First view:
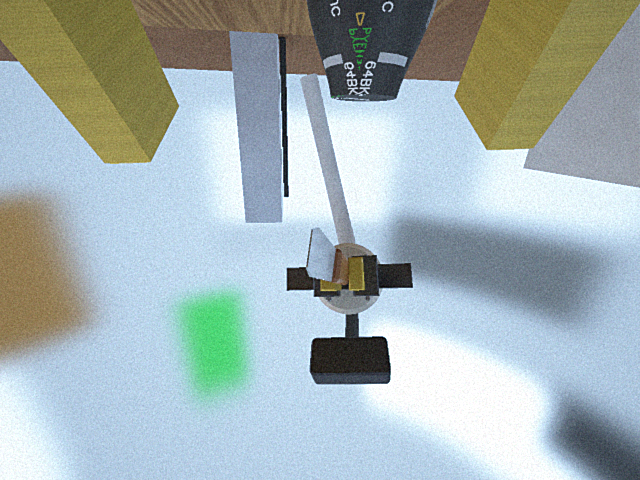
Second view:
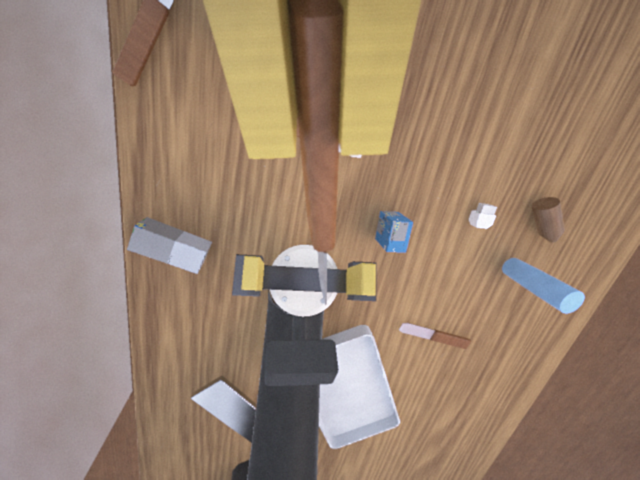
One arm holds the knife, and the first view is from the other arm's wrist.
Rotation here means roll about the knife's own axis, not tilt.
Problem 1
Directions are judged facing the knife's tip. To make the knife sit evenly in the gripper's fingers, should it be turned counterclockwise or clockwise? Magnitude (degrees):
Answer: 9° counterclockwise

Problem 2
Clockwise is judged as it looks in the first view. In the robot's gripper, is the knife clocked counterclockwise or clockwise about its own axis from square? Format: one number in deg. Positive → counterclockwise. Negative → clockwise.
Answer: -9

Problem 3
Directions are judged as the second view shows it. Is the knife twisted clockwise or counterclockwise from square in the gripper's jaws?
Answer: counterclockwise

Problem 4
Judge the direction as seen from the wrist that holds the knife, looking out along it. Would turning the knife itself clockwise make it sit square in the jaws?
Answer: yes
